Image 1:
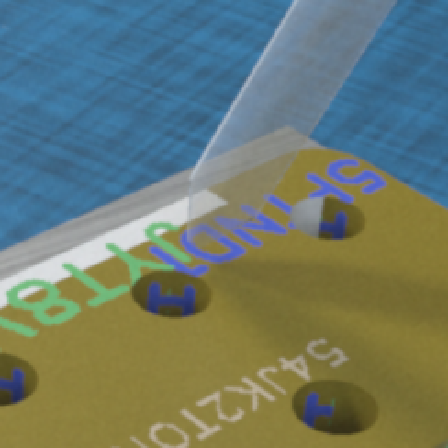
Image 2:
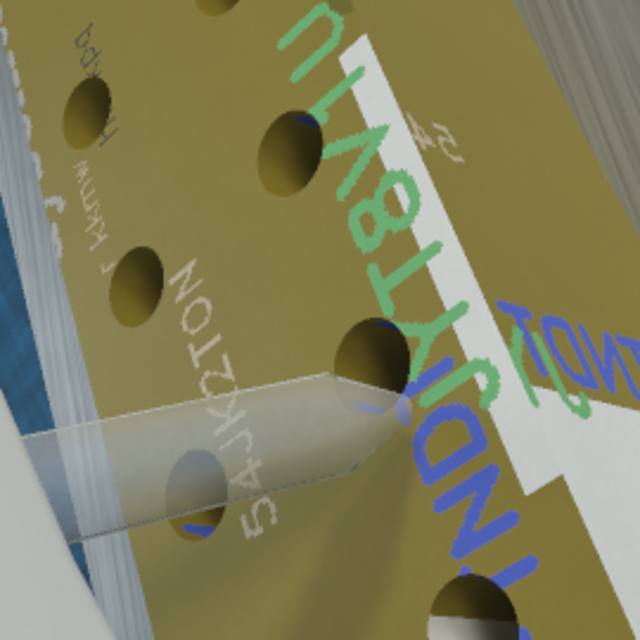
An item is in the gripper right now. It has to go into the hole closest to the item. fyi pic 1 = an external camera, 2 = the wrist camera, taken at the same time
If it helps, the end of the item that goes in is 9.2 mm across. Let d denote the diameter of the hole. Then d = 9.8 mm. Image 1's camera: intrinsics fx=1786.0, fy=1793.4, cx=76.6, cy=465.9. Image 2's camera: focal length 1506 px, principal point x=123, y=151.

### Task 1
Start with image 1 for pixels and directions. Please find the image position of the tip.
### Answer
x=195, y=241
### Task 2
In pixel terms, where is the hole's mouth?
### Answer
x=172, y=293
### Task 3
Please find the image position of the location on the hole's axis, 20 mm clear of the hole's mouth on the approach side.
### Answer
x=184, y=148
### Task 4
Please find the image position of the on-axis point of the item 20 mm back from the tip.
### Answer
x=269, y=122
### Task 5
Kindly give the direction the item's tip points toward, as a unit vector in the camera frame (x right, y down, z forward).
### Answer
[-0.37, 0.58, 0.72]
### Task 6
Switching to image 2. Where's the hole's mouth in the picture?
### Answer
x=371, y=366
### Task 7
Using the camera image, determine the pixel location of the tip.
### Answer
x=404, y=407
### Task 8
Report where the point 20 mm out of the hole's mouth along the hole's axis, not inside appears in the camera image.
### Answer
x=225, y=333
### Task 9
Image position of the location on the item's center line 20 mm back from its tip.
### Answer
x=223, y=449
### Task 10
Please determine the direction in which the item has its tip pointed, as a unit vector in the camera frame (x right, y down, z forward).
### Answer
[0.87, -0.10, 0.47]
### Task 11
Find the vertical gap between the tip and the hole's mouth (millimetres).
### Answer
3
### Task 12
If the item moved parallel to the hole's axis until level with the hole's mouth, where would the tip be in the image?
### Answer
x=423, y=411
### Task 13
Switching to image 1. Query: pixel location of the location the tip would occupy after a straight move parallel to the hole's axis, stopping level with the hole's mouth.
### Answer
x=194, y=259
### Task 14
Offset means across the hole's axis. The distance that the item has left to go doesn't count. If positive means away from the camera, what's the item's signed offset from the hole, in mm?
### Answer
+8 mm
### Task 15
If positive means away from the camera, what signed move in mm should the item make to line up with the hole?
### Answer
-8 mm
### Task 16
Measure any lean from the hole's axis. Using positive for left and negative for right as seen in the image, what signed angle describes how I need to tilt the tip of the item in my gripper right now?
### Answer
-20.5°
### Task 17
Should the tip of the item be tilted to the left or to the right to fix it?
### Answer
The tip should be tilted to the right.
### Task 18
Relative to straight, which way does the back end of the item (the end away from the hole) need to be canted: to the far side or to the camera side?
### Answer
Far side
